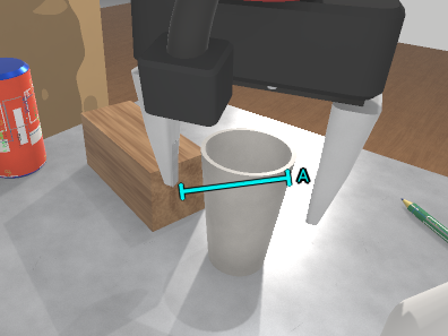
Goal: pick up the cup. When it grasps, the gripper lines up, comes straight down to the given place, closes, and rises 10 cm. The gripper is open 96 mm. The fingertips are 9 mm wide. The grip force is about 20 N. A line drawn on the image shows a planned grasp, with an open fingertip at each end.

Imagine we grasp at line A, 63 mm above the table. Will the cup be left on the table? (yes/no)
no
